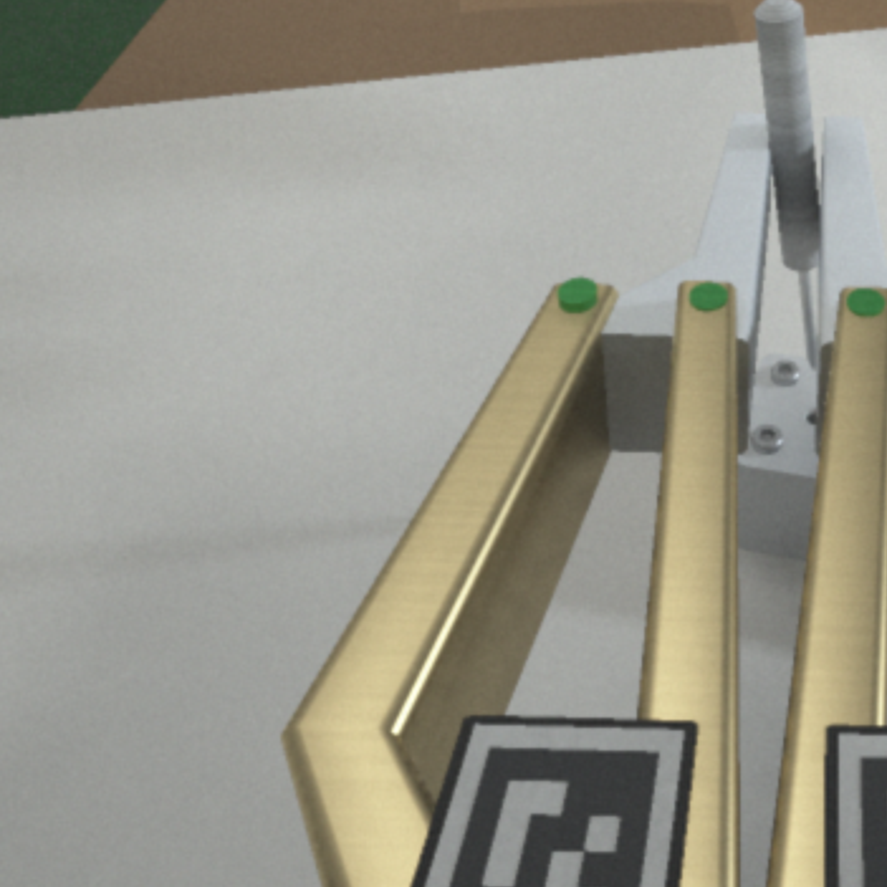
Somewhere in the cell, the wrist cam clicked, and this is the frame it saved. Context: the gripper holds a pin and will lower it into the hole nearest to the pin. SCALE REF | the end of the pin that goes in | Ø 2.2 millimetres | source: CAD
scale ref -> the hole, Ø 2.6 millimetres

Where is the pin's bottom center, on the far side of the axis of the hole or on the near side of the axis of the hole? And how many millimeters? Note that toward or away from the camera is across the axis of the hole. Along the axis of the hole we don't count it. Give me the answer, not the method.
Far side, 4 mm
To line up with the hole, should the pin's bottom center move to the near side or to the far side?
Near side
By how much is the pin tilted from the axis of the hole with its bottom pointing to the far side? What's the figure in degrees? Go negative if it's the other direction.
+3
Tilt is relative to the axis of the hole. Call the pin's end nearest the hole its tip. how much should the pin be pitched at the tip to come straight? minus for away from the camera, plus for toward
+3°
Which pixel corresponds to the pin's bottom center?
(813, 370)
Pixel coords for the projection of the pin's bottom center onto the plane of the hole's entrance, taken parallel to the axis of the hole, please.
(812, 398)
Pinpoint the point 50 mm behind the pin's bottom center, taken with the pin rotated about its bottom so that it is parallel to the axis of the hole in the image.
(826, 131)
